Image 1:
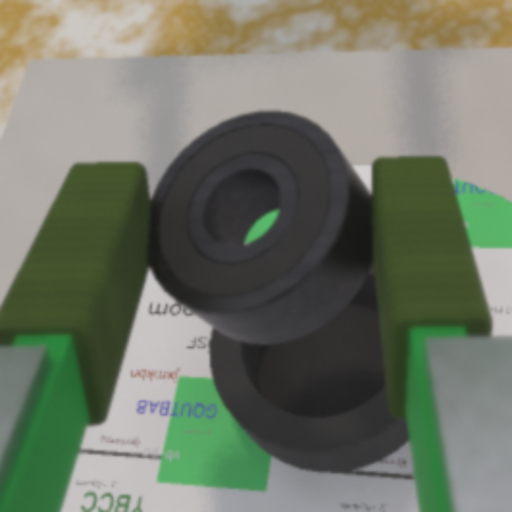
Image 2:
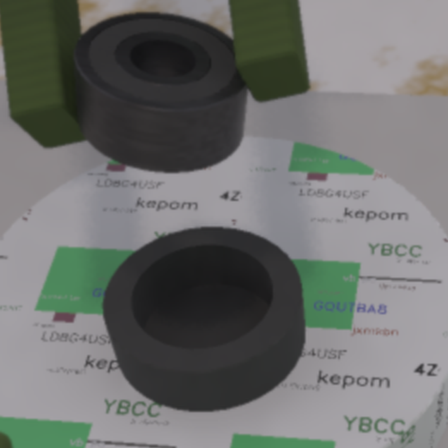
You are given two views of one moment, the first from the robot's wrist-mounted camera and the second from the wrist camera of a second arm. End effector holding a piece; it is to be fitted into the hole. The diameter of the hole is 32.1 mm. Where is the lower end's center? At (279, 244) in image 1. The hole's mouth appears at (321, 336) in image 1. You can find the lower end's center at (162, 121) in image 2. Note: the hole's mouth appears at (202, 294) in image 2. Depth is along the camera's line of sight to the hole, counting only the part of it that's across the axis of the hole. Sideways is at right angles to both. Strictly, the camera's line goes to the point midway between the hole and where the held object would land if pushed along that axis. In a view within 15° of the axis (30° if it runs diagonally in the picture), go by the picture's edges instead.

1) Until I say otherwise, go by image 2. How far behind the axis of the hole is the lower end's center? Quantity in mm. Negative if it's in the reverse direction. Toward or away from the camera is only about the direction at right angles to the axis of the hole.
3.5

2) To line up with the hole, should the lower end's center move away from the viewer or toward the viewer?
Toward

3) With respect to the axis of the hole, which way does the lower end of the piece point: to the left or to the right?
Left
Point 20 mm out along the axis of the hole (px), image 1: (300, 291)
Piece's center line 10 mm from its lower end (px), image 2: (163, 72)
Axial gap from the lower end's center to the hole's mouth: 42.5 mm
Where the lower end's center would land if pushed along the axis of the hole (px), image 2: (195, 284)
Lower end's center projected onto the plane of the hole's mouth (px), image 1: (330, 352)
